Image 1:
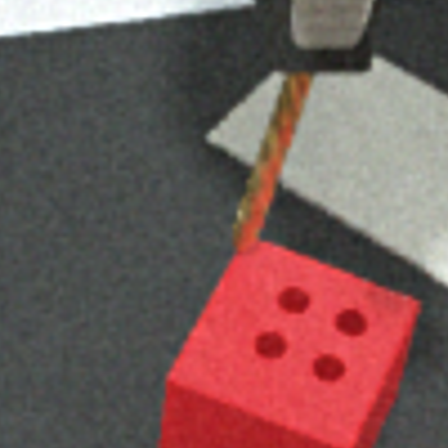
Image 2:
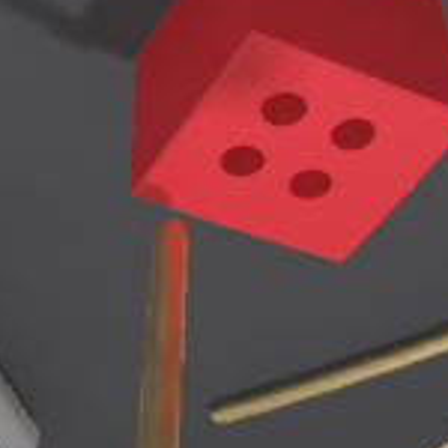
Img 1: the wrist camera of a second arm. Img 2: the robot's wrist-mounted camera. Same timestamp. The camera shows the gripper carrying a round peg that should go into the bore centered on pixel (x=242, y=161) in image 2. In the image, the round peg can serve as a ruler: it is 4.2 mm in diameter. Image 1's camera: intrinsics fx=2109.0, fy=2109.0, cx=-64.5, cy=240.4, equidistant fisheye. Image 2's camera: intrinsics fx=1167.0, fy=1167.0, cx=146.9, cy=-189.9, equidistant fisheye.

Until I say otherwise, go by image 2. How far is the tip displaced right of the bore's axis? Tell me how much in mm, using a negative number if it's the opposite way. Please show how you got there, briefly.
Tip at [171, 227], bore at [242, 161]
Gap along the axis ≈ 3.7 mm
Pushed straight in, it lands at [171, 205]
Its miss has a component of 72.4 px left
Scale that way ≈ 8.13 px/mm
Offset = 72.4 / 8.13 = 8.9 mm
So: -8.9
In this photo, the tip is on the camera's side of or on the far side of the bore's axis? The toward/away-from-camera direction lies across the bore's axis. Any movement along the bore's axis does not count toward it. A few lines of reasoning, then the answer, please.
Image 2: tip at [171, 227], bore at [242, 161]
Image 1: tip at [241, 244], bore at [293, 300]
Let g be the gap along the axis, d the offset away from image 2's camera, and s the offset to the right in image 2
s ≈ -8.9 mm
In image 2 it looks 7.6 mm out along the axis: 0.72 g + 0.69 d + 0.03 s = 7.6
In image 1 it looks -9.8 mm across the axis (right is positive): -0.96 d + 0.29 s = -9.8
Solving: g = 3.7 mm, d = 7.5 mm
So: Far side
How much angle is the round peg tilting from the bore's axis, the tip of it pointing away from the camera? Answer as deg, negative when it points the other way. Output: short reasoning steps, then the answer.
If it were straight, the round peg would be seen about 49° from end-on
It's seen about 41° from end-on
Its tail end leans 49 - 41 = 8° towards the camera, so its tip points away from the camera
So: 8
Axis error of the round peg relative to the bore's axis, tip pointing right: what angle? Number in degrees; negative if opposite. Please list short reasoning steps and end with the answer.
Tip at [171, 227]
30 mm back along its center line: [160, 409]
If it were straight, that would be at [173, 433]
The difference has a component of 11.1 px left
At about 9.61 px/mm, that's 11.1 / 9.61 = 1.2 mm
Its tail end leans asin(1.2 / 30) = 2° that way, so its tip points right
So: 2
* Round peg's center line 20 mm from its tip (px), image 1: [271, 157]
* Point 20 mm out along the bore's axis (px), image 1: [308, 219]
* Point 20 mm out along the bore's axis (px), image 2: [251, 290]
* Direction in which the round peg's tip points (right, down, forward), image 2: [0.06, -0.34, 0.94]
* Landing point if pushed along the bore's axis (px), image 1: [239, 258]
